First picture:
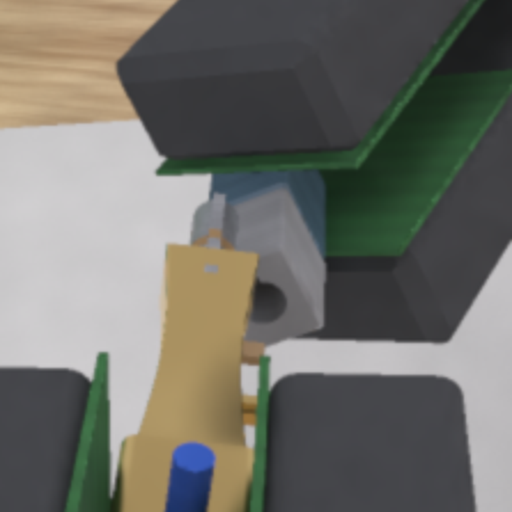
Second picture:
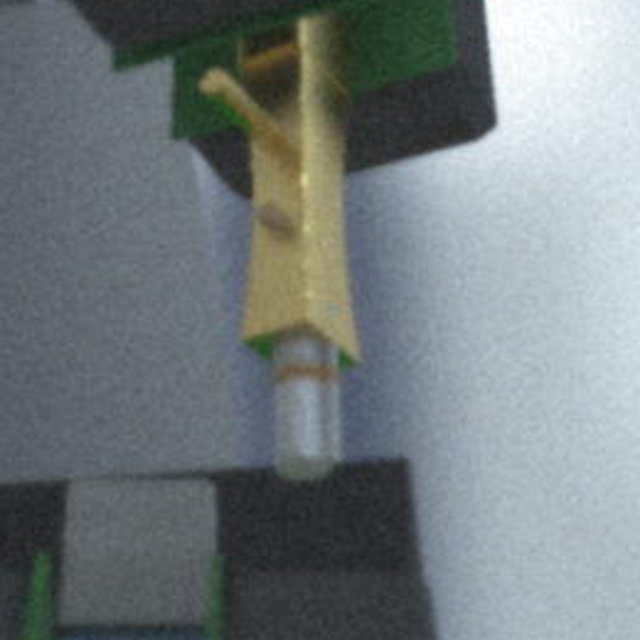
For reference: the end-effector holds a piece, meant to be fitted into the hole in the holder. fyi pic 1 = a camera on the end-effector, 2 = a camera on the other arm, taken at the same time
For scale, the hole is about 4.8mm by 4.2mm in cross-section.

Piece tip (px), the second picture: [303, 468]
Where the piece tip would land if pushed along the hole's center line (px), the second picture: [304, 499]
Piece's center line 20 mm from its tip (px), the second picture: [298, 206]
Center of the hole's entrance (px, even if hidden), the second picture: [143, 503]
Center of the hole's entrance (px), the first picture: [261, 302]
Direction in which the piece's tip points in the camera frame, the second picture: [0.00, 0.79, -0.62]
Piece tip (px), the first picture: [216, 218]
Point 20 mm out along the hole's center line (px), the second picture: [153, 237]

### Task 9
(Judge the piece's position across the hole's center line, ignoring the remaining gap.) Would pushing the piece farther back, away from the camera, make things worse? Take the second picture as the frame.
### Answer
No

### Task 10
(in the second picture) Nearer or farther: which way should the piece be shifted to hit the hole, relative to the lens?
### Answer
Farther
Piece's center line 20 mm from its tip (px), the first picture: [198, 370]
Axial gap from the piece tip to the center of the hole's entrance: 2.2 mm

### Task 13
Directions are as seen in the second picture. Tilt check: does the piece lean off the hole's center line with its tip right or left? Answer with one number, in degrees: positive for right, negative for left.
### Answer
0

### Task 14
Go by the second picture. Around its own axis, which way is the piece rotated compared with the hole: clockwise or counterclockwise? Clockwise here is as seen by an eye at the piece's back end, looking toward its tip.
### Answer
Clockwise

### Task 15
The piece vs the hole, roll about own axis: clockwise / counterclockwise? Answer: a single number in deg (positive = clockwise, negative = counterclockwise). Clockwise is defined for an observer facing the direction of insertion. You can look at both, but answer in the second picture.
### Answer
31
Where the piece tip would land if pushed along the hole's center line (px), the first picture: [217, 204]
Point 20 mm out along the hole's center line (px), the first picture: [252, 460]

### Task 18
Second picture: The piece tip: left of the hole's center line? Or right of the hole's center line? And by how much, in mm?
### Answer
Right, 10.2 mm

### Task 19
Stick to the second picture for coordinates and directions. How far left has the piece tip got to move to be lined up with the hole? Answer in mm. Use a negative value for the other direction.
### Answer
10.2

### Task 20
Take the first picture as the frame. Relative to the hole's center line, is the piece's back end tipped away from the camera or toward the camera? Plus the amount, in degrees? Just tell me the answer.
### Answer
0 degrees
